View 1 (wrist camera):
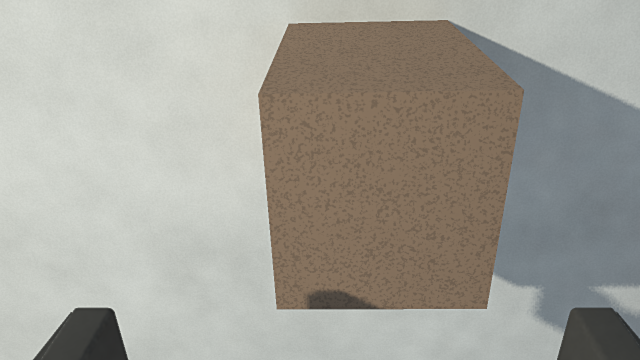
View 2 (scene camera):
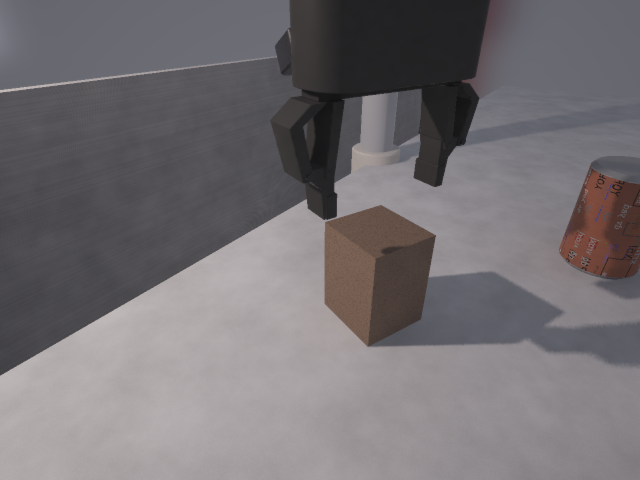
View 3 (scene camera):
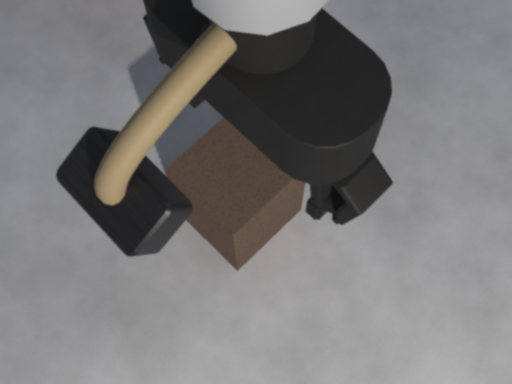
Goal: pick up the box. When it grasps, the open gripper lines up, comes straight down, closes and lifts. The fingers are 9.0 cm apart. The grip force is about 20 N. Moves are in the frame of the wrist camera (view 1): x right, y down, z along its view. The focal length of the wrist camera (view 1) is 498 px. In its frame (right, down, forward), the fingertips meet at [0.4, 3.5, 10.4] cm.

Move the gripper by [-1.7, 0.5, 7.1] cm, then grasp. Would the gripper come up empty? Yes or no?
Yes

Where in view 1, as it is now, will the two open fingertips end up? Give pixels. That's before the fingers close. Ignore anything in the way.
[155, 294] and [410, 294]

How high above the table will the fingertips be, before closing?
6.4 cm

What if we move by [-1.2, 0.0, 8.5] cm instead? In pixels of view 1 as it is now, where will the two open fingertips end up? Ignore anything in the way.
[181, 273] and [417, 272]

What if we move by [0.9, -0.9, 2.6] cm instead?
[199, 282] and [544, 281]

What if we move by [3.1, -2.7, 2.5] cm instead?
[280, 213] and [631, 210]

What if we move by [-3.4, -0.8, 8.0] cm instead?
[118, 253] and [361, 252]
